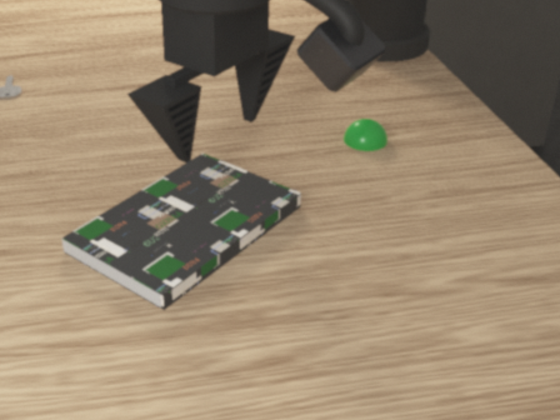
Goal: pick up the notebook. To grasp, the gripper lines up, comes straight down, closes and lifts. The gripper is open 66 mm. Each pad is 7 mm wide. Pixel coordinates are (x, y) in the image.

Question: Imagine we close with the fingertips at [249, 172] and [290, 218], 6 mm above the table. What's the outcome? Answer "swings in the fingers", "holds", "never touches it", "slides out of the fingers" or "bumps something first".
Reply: slides out of the fingers
